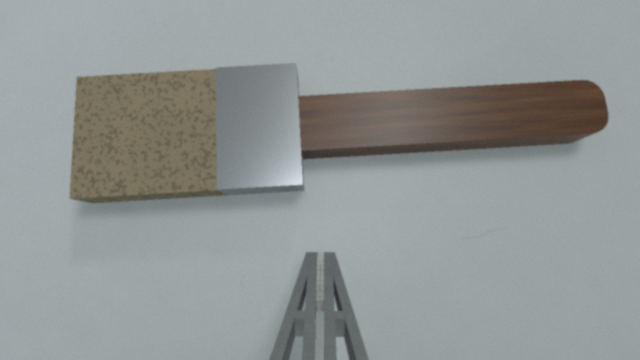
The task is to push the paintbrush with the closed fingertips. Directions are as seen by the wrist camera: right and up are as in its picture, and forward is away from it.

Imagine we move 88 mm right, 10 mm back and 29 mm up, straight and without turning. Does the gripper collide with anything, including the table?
No

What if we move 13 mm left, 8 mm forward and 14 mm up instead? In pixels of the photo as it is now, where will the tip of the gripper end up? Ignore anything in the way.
(281, 209)

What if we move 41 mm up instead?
(320, 125)
